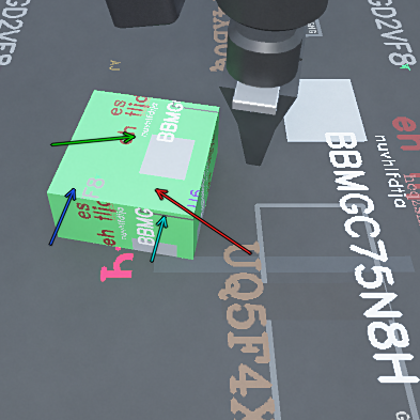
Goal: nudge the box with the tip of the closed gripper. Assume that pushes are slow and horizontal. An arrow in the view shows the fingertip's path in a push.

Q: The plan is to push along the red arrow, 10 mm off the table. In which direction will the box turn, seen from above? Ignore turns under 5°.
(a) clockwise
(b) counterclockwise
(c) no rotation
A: c
